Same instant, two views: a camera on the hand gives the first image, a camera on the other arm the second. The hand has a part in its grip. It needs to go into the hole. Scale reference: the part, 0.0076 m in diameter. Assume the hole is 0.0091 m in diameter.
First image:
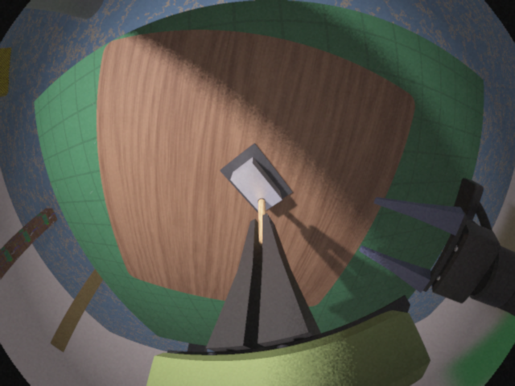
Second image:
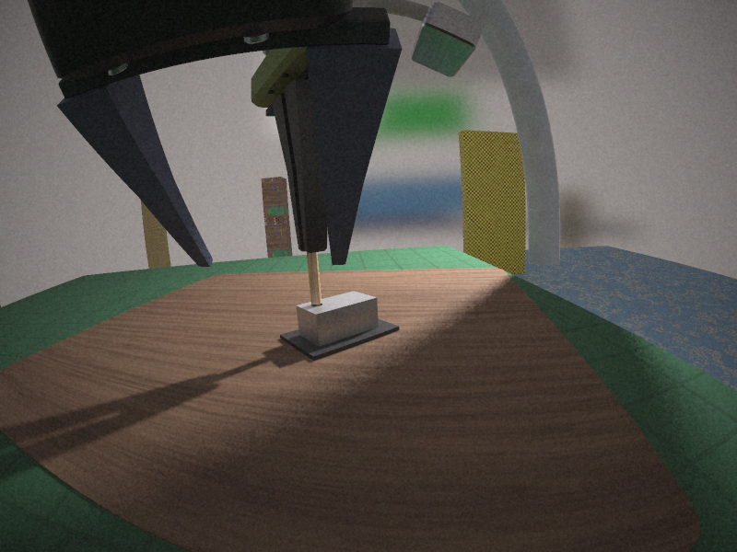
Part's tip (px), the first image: (261,202)
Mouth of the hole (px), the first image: (261,201)
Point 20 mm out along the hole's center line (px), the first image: (262,211)
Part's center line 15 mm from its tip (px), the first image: (262,209)
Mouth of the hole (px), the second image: (316,304)
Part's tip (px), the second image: (316,303)
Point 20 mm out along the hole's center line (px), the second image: (313,278)
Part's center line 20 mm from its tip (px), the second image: (313,276)
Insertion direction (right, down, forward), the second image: [0.06, 0.98, 0.21]
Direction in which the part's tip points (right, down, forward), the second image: [0.05, 0.97, 0.22]
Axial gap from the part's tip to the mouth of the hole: 1.3 mm
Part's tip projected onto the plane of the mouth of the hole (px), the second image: (316,304)
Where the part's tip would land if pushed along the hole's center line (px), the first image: (261,201)
